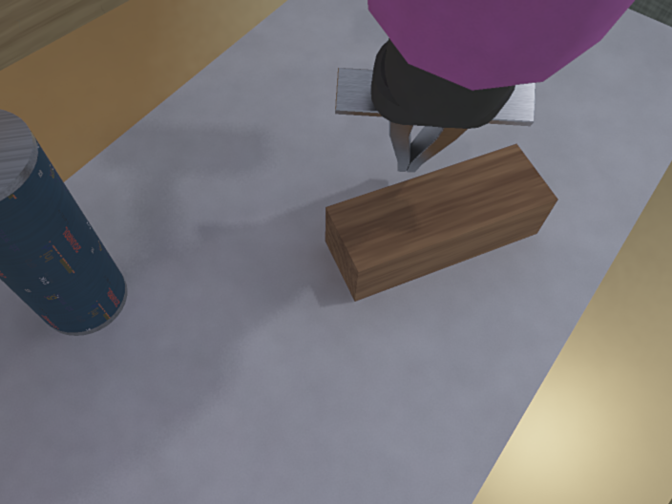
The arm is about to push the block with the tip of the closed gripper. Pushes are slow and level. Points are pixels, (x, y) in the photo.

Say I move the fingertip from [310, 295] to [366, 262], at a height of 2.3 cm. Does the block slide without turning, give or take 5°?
Yes.
